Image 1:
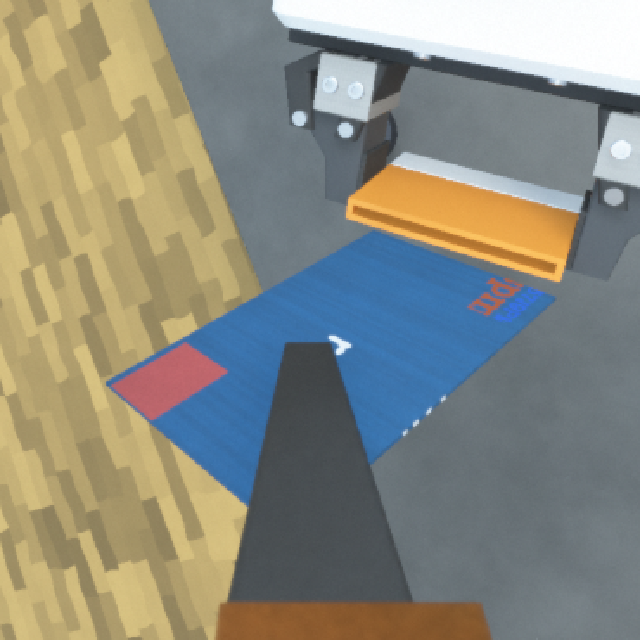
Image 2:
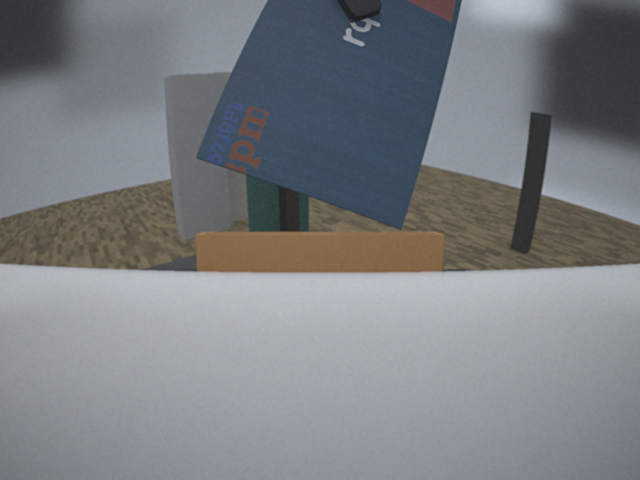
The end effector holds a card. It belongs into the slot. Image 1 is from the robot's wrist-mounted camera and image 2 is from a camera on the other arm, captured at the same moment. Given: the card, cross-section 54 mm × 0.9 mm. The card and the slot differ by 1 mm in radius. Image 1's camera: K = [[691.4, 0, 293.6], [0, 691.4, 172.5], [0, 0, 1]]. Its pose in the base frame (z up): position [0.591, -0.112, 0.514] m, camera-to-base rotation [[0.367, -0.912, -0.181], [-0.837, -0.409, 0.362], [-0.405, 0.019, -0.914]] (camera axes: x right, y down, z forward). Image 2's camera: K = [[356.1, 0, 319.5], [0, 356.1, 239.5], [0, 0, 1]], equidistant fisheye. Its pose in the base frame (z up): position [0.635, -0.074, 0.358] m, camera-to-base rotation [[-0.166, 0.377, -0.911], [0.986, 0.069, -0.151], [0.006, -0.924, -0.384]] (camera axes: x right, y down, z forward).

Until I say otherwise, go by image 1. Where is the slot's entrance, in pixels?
(448, 237)
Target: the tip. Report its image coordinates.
(455, 261)
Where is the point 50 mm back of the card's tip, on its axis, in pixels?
(321, 353)
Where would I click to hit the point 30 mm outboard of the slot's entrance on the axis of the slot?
(415, 284)
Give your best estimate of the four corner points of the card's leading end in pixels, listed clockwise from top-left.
(378, 231), (550, 294), (550, 297), (378, 233)
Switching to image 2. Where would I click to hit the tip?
(300, 193)
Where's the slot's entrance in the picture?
(320, 233)
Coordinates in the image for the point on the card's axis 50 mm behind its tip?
(360, 28)
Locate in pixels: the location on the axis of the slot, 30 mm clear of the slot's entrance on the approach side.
(320, 108)
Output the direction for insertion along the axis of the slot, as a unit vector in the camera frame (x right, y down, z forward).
[0.00, 0.99, 0.12]
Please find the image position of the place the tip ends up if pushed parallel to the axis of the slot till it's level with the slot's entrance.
(300, 232)
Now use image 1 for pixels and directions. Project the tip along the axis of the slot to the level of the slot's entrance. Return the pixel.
(464, 247)
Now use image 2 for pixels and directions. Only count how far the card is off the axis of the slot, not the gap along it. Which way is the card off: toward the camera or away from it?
Away from the camera, 2 mm.
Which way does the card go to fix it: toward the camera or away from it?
Toward the camera, 2 mm.
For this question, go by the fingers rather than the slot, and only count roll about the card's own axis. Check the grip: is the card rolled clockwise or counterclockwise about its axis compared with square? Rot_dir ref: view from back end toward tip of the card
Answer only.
Clockwise
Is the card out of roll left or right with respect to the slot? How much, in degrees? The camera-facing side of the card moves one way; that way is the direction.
Right, 7.7°
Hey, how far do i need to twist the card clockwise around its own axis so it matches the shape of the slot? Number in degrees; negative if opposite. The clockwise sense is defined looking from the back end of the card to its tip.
7.7
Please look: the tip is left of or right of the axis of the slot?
Left
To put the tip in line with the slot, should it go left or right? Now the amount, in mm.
Right, 5 mm
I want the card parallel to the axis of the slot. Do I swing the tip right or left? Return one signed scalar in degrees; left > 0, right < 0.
-18.8
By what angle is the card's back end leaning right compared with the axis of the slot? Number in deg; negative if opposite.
18.8
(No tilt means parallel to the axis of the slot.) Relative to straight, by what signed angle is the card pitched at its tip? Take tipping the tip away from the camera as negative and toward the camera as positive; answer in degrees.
+7.8°
